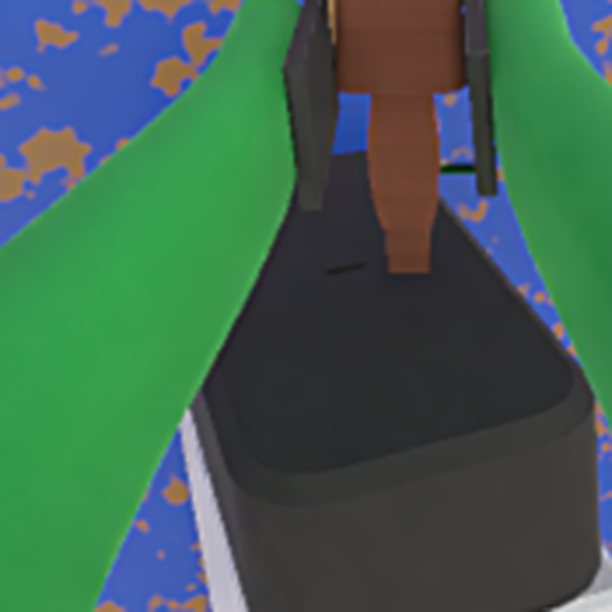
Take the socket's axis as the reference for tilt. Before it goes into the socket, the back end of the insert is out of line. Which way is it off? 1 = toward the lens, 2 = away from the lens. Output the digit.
1
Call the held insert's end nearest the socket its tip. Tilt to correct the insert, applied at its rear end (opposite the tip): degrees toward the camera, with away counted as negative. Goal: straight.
-8°
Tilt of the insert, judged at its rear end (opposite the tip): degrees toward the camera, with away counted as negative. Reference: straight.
8°
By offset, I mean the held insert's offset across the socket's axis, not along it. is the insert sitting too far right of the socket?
yes
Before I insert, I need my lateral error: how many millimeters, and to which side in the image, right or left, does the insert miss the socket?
6.8 mm, right
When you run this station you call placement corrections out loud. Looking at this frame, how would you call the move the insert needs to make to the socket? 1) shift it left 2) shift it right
1
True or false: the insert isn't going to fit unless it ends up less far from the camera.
False
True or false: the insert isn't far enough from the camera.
True
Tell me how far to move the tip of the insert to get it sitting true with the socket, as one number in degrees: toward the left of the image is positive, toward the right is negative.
-2°
